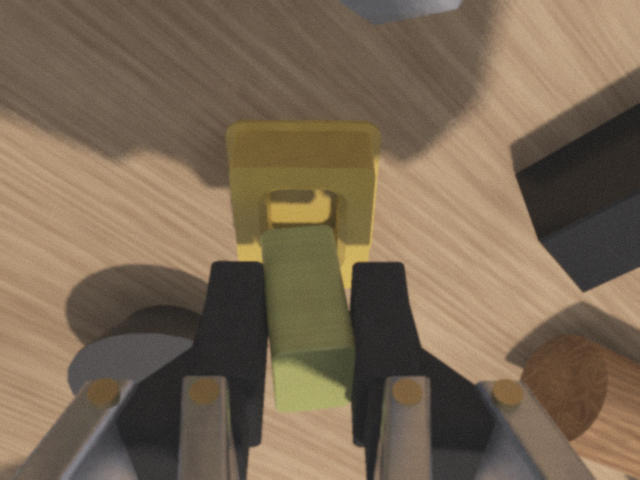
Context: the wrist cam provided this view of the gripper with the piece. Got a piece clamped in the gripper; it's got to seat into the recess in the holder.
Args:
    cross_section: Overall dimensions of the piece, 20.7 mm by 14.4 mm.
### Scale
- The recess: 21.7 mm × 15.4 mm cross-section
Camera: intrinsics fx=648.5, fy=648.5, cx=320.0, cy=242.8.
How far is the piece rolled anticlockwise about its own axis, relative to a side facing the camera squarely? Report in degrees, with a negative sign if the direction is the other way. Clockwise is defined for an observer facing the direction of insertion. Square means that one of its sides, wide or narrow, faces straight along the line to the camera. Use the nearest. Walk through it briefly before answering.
Across its leading end, its midline runs from (262, 263) to (332, 257)
Square to the camera, that would run from (262, 265) to (332, 255)
So it's rolled about 5° clockwise
Final answer: -5

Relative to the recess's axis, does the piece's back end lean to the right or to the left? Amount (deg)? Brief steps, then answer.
Leading end at (297, 260)
20 mm back along its center line: (308, 342)
If it were straight, that would be at (295, 338)
The difference has a component of 14.0 px to the right
At about 5.44 px/mm, that's 14.0 / 5.44 = 2.6 mm
Its back end leans asin(2.6 / 20) = 7° that way, so its leading end points to the left
Final answer: 7 deg right

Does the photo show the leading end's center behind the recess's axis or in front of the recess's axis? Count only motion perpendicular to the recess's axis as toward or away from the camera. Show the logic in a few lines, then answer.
Leading end at (297, 260), recess at (303, 233)
Gap along the axis ≈ 10.0 mm
Pushed straight in, it lands at (298, 227)
Its miss has a component of 5.4 px toward the viewer
Scale that way ≈ 3.37 px/mm
Offset = 5.4 / 3.37 = 1.6 mm
Final answer: In front

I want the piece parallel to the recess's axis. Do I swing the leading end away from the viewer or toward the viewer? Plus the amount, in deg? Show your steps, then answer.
If it were straight, the piece would be seen about 46° from end-on
It's seen about 50° from end-on
Its back end leans 50 - 46 = 4° away from the viewer, so its leading end points toward the viewer
Final answer: 4 deg away
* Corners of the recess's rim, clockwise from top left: (265, 194), (339, 195), (337, 267), (269, 267)
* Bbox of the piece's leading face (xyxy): [259, 222, 333, 295]
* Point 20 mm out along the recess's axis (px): (301, 303)
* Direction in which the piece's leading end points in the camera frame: [-0.13, -0.74, 0.66]
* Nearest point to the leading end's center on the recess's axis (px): (302, 266)
